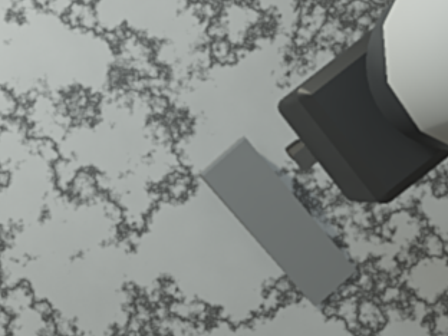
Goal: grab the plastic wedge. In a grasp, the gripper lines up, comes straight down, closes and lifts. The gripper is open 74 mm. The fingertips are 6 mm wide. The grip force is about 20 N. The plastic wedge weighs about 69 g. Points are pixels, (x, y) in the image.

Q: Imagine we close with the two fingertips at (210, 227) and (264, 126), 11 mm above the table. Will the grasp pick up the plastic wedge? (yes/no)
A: yes
